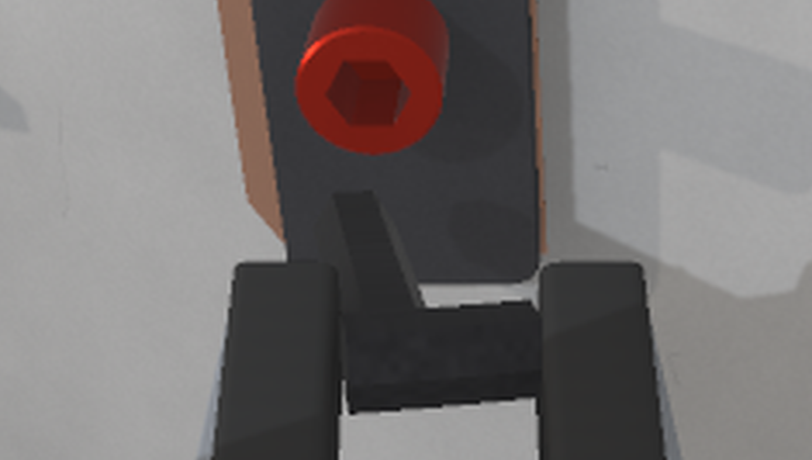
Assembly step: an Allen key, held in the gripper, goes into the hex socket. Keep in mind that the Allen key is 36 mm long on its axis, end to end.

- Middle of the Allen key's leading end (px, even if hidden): (353, 223)
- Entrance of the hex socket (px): (368, 94)
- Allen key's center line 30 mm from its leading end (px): (391, 348)
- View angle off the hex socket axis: 30.6 degrees
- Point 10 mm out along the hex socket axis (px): (356, 148)
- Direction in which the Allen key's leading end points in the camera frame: [-0.16, -0.14, 0.98]
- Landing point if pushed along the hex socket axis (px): (357, 200)

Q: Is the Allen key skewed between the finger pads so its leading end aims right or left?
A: Left

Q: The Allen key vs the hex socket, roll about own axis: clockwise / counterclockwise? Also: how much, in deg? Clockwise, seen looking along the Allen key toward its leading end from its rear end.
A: Clockwise, 3.6 degrees

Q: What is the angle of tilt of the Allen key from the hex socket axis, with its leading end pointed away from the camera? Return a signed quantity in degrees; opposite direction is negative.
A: 17.2

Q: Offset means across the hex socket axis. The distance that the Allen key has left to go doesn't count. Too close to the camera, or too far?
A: Too far.

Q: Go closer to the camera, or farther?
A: Closer.

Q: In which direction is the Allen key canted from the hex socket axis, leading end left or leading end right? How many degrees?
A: Left, 9.6 degrees

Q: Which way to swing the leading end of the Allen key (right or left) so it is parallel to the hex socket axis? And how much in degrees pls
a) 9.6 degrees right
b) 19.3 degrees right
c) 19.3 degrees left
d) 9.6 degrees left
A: a
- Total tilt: 19.7 degrees
